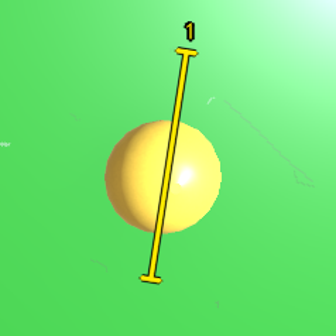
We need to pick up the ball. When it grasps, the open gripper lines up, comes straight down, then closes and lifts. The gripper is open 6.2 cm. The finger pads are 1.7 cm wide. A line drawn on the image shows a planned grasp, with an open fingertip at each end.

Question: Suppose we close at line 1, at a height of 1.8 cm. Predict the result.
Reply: It's held firmly, and lifts cleanly.
